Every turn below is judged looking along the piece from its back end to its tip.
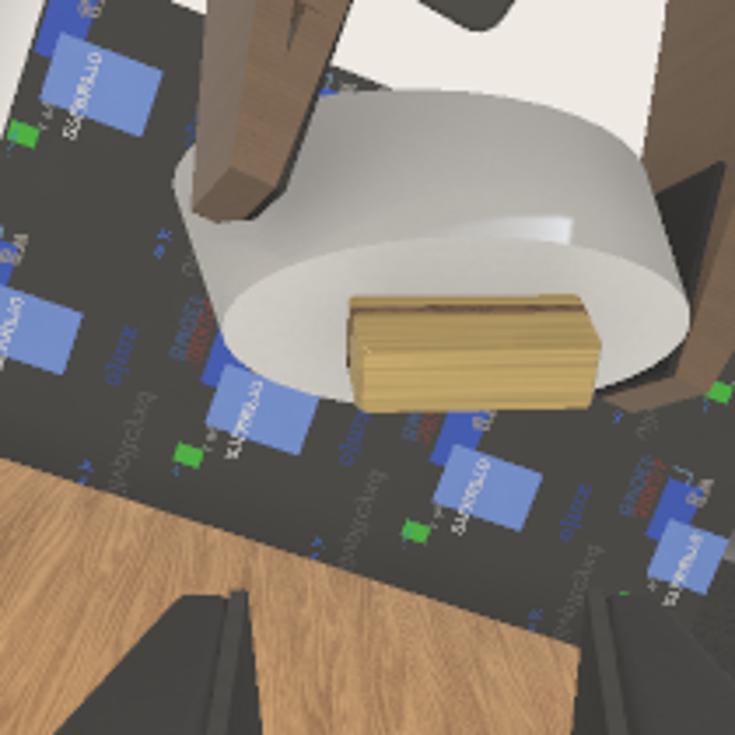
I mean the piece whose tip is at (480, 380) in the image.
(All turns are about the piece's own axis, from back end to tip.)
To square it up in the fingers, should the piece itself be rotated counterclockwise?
yes

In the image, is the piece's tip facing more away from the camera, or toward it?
toward

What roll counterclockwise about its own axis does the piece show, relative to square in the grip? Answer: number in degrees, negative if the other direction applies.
-26
